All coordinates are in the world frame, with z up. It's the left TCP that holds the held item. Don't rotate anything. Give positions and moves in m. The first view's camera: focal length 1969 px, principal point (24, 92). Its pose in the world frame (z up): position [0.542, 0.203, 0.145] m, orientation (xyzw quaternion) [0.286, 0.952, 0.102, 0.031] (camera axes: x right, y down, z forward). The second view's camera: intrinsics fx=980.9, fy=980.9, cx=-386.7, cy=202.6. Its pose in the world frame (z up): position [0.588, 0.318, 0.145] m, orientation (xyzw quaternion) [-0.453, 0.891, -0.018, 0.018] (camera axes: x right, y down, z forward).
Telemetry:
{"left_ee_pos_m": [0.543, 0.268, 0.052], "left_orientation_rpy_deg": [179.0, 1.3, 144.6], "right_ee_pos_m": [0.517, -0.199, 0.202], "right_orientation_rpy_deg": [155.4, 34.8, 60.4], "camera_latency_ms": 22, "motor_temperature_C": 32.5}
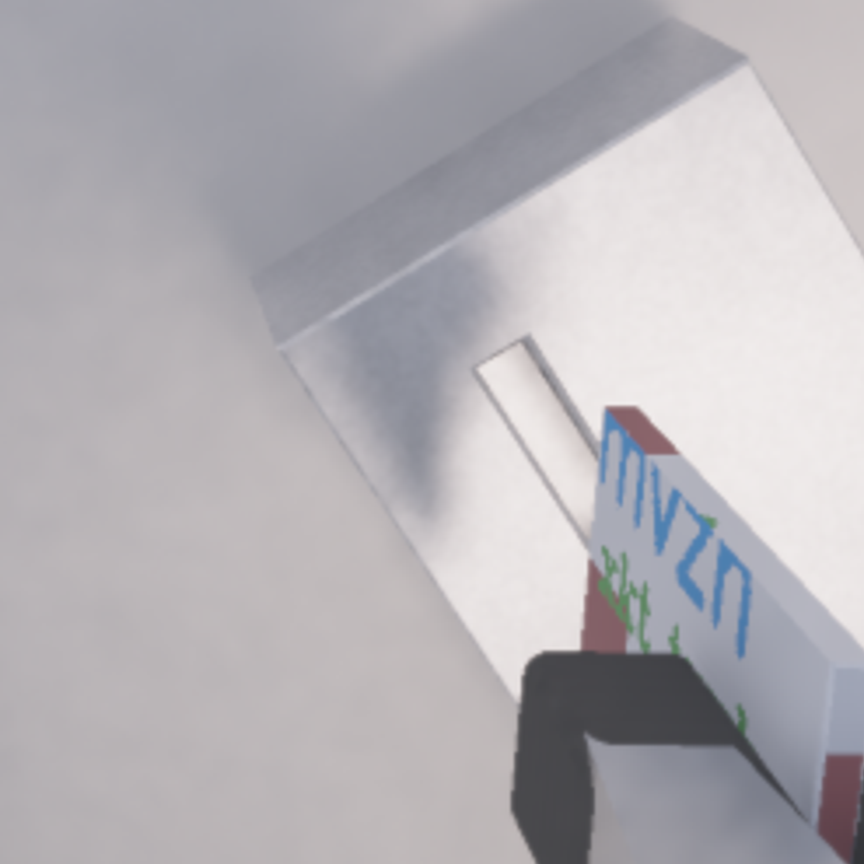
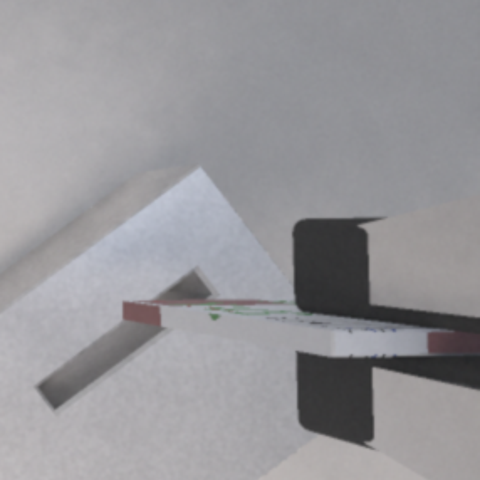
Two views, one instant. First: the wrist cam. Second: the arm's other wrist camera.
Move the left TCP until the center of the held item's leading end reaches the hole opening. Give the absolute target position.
[0.540, 0.273, 0.033]
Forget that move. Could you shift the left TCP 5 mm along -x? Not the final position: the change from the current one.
[-0.005, 0.000, 0.000]
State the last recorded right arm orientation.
[155.4, 34.8, 60.4]
